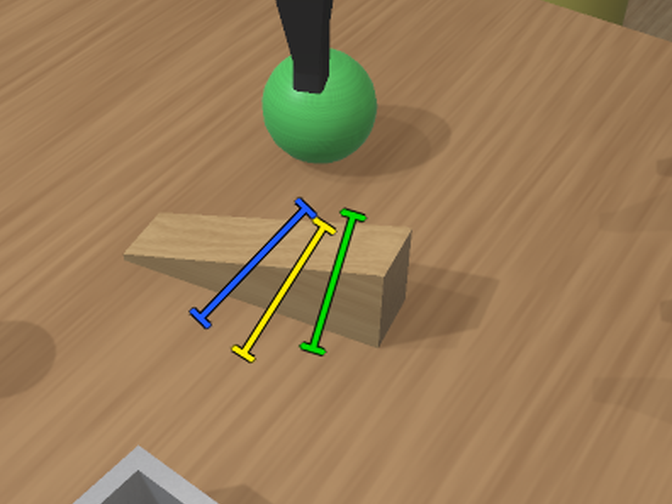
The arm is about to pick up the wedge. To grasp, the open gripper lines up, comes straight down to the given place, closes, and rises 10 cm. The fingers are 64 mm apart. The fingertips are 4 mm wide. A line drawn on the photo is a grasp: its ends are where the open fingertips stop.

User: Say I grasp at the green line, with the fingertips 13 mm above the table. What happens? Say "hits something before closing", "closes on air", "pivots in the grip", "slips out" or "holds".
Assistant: holds
